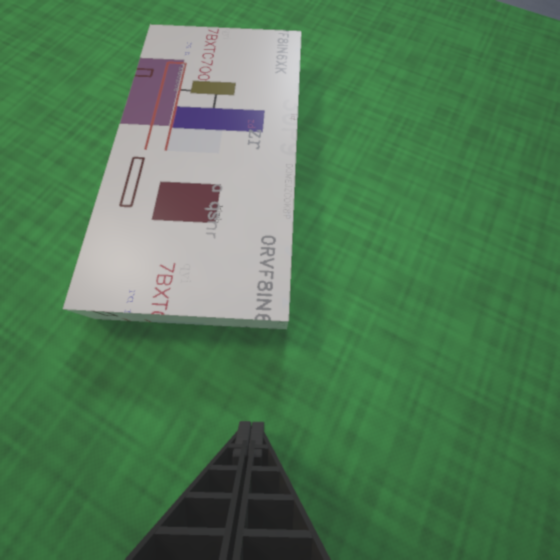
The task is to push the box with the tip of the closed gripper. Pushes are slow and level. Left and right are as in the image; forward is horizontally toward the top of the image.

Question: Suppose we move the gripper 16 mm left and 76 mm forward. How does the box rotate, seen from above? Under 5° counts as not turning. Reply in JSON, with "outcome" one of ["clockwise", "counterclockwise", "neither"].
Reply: {"outcome": "neither"}

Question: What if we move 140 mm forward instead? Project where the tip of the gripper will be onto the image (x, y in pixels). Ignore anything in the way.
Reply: [259, 157]
